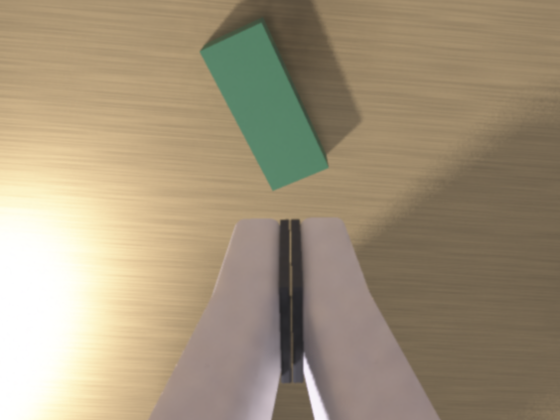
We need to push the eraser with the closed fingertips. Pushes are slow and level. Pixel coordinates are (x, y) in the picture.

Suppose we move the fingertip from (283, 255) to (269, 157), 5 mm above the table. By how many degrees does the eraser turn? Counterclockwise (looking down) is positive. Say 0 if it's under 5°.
0
